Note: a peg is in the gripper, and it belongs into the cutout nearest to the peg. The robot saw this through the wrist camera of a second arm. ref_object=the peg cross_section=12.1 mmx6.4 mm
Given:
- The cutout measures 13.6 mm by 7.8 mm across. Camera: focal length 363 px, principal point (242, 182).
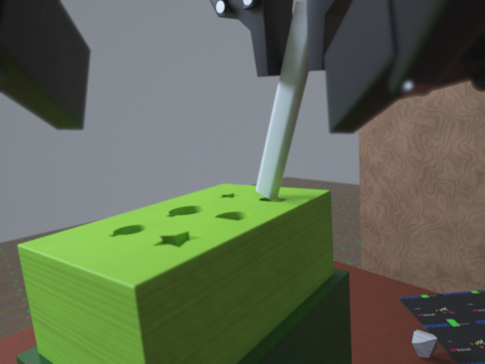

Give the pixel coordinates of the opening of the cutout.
(272, 199)
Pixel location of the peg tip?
(266, 193)
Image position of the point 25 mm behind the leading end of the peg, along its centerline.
(277, 146)
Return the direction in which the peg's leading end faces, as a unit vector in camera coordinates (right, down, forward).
[-0.17, 0.87, 0.46]
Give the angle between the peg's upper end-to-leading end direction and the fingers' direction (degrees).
20
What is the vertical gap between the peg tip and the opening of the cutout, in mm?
2
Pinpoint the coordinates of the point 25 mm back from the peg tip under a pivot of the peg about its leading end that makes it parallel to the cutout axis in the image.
(263, 142)
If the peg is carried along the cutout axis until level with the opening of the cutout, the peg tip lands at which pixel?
(267, 198)
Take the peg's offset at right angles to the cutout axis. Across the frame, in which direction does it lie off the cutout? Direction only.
left
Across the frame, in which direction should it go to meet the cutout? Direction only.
right
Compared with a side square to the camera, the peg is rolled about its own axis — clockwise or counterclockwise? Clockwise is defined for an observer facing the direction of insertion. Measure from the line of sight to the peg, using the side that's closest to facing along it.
Clockwise
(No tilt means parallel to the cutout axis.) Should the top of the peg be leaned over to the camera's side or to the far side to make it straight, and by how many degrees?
To the far side, 17 degrees.
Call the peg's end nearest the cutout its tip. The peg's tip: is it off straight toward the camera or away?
Away, by 17°.
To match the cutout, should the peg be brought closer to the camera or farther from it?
Closer
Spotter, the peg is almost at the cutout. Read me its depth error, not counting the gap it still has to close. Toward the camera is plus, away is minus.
-3 mm
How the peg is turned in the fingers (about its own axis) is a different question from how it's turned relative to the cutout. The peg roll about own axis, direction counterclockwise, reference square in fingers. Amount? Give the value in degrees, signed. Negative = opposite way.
0
